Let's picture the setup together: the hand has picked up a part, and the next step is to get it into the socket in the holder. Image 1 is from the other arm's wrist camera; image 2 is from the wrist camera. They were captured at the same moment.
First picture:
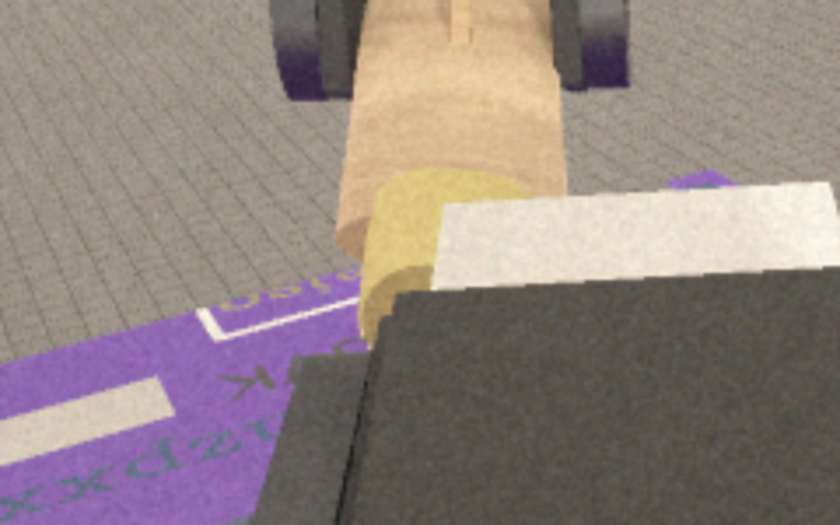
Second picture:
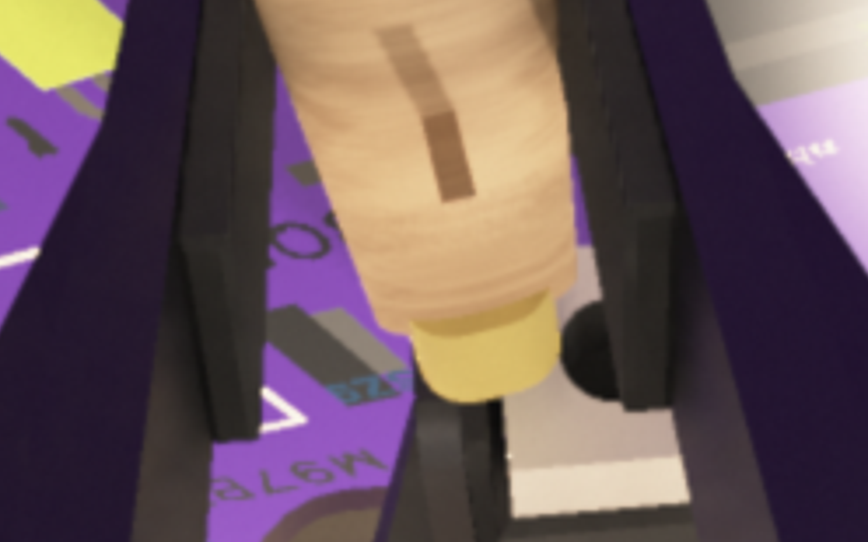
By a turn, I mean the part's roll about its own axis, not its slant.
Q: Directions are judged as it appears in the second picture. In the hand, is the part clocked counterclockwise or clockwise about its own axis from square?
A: Counterclockwise

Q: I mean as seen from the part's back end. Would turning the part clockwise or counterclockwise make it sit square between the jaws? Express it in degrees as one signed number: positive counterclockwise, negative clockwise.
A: -8
